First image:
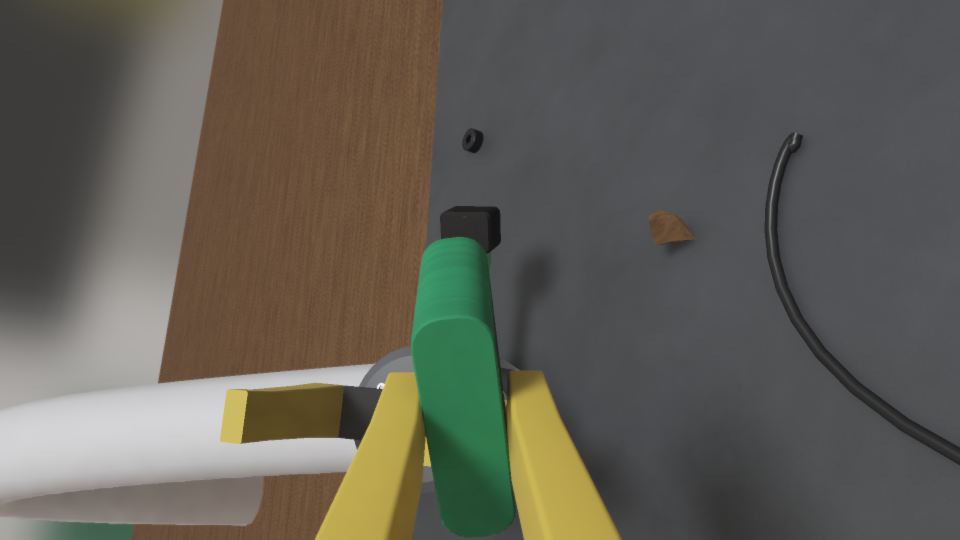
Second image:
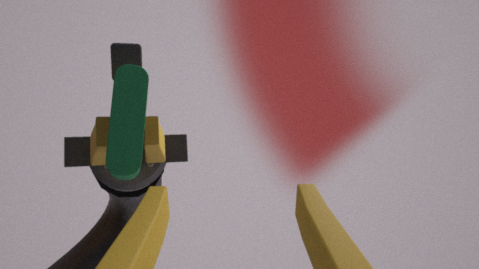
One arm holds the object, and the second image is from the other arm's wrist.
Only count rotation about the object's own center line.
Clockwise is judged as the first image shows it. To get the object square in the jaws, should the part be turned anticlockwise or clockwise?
Clockwise
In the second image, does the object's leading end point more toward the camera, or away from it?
Toward
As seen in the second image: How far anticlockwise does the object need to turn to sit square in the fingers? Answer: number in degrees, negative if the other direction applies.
6
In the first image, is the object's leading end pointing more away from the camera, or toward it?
Away
